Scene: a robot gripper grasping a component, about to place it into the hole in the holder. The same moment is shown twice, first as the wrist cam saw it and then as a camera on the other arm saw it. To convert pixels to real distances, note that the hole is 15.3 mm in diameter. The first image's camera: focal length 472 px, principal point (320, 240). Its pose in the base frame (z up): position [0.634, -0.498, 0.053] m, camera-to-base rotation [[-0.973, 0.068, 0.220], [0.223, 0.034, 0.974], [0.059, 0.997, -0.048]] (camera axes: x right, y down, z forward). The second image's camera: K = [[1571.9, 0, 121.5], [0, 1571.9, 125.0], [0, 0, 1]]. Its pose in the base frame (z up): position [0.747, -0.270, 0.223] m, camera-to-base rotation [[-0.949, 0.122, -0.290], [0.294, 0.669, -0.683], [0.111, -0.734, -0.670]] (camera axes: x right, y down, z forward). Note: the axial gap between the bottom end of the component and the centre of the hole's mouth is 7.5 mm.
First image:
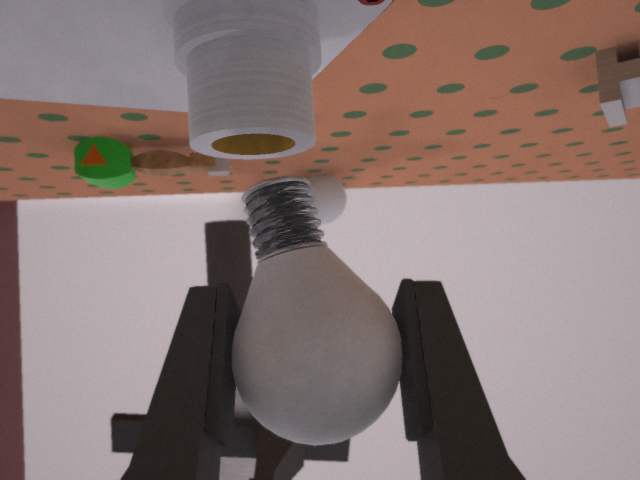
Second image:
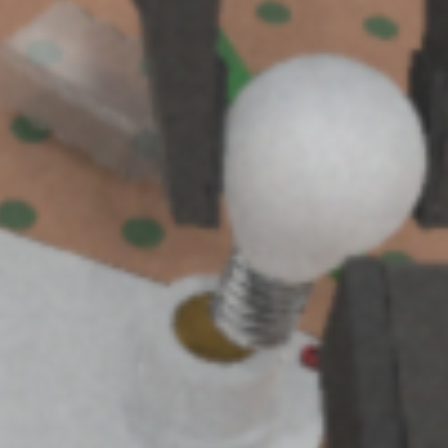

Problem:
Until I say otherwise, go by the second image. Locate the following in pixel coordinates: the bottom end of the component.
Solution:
(249, 322)

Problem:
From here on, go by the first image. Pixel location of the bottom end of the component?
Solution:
(276, 189)

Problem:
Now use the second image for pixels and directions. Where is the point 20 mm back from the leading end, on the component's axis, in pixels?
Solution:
(293, 221)

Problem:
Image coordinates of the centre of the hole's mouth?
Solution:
(218, 327)

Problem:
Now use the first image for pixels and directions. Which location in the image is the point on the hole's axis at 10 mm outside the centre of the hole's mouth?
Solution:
(256, 199)

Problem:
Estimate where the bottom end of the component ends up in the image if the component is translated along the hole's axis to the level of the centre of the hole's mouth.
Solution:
(273, 151)

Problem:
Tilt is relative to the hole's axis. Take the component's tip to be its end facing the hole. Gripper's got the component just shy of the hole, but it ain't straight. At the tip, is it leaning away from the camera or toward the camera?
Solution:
Away

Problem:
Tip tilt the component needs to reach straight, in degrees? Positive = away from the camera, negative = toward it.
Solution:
-11°

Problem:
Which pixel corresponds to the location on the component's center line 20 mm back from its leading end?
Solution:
(301, 289)

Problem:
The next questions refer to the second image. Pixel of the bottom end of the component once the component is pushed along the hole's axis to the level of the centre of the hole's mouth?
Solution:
(241, 353)

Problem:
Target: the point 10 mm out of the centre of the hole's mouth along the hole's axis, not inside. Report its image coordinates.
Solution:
(227, 286)

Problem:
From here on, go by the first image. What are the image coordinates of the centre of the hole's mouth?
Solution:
(253, 145)

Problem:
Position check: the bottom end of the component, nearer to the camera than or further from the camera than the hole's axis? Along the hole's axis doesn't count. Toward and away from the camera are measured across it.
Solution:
further

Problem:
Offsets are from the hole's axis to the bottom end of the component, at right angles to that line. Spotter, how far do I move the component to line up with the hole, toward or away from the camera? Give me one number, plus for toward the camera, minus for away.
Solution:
+4.9 mm

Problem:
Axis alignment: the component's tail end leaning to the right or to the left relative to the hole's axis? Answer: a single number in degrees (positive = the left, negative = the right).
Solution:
-10

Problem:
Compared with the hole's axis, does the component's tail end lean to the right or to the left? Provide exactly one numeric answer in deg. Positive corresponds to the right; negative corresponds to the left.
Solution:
10

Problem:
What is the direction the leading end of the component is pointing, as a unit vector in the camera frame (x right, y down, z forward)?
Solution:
[-0.25, -0.94, 0.22]
